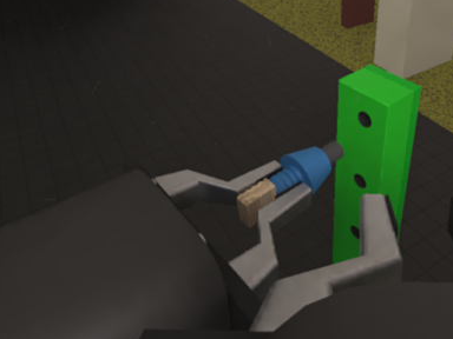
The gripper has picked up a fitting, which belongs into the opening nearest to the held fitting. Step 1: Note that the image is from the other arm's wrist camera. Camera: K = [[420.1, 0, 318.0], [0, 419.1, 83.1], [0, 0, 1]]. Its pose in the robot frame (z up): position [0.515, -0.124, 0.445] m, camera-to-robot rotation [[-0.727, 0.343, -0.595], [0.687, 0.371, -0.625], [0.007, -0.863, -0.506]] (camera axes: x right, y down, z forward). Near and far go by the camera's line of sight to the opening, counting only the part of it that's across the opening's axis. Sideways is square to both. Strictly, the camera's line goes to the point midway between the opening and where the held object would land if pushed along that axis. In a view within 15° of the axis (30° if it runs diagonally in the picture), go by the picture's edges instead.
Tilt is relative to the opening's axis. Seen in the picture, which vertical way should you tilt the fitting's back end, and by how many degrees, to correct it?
Up, 2°
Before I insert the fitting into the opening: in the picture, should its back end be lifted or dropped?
Lifted
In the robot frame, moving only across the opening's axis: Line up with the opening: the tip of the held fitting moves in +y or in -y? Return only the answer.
-y
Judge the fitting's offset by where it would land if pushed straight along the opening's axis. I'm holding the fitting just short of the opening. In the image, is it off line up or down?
down
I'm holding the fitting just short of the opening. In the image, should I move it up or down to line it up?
up
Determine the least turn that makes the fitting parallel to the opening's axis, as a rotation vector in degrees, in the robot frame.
[0, -3, 0]
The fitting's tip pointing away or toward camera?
toward
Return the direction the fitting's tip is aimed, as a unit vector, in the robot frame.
[-1.00, 0.00, 0.05]
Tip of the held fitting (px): x=337, y=148
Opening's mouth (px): x=364, y=119
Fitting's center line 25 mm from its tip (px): x=298, y=175
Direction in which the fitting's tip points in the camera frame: [0.72, -0.38, 0.57]
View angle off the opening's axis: 50°
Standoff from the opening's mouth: 25.1 mm
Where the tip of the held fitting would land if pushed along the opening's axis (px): x=371, y=127
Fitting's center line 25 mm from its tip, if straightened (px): x=298, y=173
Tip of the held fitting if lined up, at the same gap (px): x=330, y=139
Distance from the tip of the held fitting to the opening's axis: 5.6 mm
